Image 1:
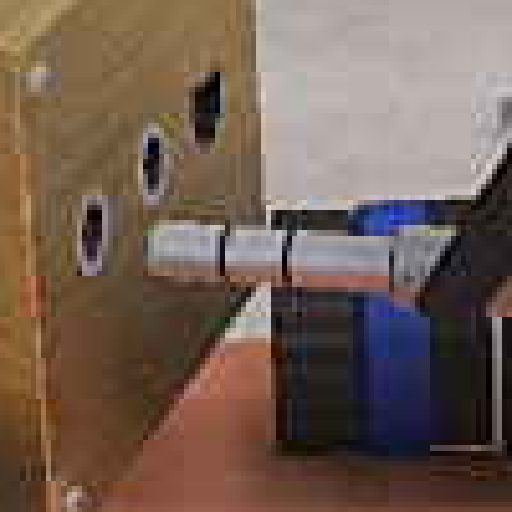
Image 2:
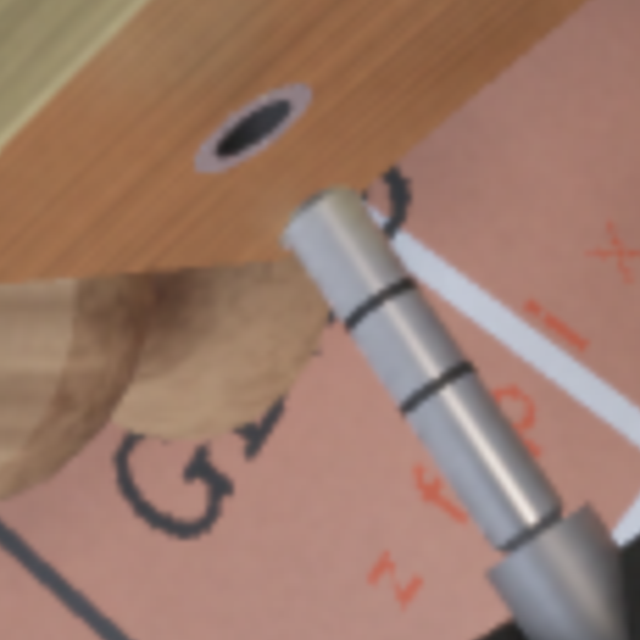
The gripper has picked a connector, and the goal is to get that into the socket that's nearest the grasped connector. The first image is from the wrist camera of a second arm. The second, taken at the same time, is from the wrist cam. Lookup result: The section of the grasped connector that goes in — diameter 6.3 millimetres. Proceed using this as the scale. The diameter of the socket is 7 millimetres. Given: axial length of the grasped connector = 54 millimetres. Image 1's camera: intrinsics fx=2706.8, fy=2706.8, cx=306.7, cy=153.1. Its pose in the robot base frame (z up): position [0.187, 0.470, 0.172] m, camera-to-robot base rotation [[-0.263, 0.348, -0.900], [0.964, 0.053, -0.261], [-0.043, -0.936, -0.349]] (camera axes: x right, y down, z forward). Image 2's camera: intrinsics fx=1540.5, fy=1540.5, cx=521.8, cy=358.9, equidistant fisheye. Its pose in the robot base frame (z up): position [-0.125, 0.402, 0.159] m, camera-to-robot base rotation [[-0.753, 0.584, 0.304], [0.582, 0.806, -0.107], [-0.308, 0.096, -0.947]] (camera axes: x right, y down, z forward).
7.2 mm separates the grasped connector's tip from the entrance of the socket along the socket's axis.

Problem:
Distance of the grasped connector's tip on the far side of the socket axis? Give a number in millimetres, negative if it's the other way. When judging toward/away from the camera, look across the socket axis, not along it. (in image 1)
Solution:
+1
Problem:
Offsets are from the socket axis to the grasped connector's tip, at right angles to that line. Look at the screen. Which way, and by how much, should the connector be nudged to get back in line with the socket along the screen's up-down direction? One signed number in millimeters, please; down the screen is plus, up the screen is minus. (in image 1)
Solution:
-1 mm
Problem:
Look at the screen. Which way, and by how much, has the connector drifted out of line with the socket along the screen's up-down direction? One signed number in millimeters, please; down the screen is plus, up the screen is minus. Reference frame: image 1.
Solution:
+1 mm
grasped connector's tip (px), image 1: [152, 248]
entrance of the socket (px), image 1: [92, 232]
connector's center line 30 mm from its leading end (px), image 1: [403, 266]
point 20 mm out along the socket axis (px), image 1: [258, 242]
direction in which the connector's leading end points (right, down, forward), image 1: [-0.96, -0.06, 0.29]
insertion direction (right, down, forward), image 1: [-0.96, -0.05, 0.26]
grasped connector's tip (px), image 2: [313, 203]
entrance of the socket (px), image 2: [253, 128]
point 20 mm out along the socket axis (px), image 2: [403, 341]
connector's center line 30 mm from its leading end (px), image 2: [536, 537]
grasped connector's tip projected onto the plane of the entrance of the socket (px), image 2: [262, 130]
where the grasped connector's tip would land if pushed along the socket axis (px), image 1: [93, 244]
